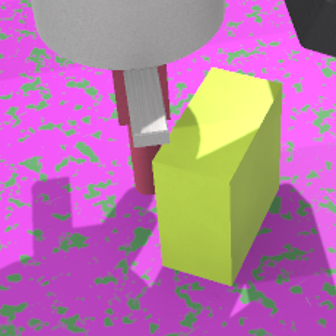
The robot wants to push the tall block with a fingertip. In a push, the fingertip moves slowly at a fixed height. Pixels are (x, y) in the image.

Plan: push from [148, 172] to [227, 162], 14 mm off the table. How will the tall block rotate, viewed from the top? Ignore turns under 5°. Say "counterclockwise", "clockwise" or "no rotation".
clockwise
